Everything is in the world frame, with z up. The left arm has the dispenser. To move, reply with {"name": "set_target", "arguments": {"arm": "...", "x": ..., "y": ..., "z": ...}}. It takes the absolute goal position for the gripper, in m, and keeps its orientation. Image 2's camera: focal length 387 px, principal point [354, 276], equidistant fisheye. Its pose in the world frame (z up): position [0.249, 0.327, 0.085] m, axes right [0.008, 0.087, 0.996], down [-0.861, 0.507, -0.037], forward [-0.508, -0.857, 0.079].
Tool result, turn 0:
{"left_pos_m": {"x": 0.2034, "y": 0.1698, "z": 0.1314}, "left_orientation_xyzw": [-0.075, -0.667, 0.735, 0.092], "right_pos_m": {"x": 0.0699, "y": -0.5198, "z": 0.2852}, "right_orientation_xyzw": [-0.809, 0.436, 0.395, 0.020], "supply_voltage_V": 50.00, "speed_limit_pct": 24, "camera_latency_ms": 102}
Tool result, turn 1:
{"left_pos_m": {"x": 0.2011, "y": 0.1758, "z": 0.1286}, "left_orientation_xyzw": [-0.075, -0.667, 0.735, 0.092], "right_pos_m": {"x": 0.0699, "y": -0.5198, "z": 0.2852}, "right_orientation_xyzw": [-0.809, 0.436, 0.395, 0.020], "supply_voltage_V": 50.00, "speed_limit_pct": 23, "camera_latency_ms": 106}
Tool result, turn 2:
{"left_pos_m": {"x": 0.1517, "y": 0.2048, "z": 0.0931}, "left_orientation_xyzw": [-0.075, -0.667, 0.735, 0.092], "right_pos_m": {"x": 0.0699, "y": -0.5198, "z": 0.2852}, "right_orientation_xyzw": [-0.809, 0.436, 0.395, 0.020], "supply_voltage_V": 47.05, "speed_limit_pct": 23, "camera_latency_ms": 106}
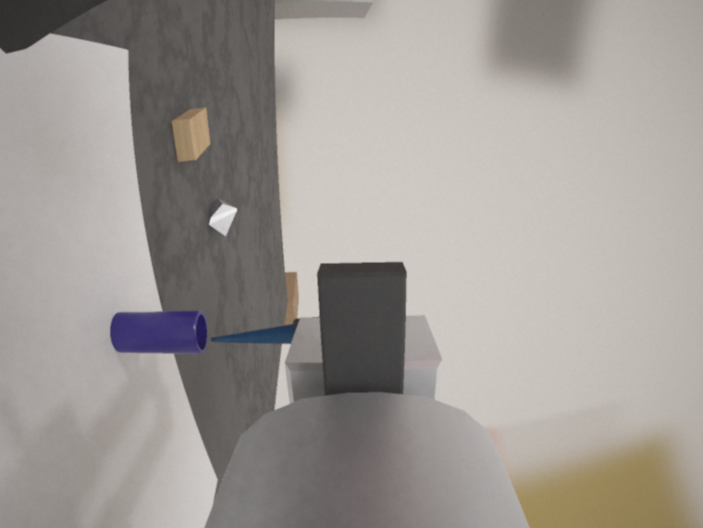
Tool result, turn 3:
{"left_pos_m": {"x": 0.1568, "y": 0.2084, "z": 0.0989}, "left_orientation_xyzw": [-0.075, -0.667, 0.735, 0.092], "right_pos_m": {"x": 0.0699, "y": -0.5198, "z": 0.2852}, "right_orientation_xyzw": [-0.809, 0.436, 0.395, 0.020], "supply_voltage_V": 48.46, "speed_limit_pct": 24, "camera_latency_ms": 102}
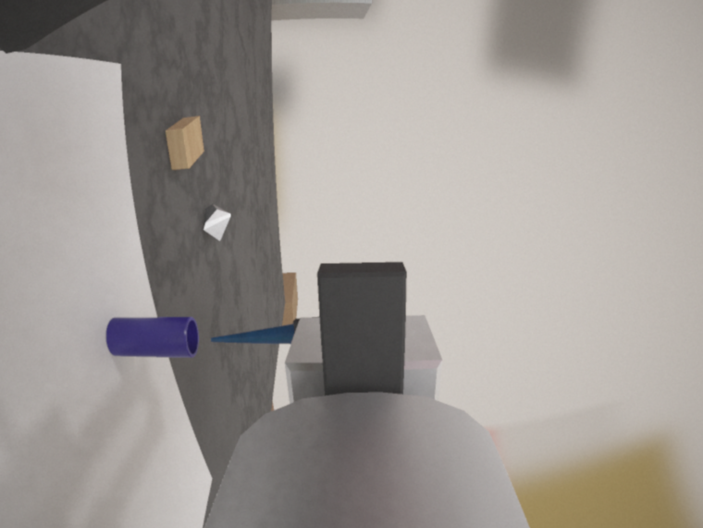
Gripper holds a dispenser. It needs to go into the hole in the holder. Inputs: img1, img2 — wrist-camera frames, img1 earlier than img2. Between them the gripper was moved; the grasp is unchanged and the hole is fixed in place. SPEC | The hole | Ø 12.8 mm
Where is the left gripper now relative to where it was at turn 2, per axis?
{"x": 0.0051, "y": 0.0036, "z": 0.0058}
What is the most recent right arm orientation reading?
[-0.809, 0.436, 0.395, 0.020]
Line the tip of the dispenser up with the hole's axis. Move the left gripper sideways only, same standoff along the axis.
{"name": "set_target", "arguments": {"arm": "left", "x": 0.1565, "y": 0.2063, "z": 0.0989}}
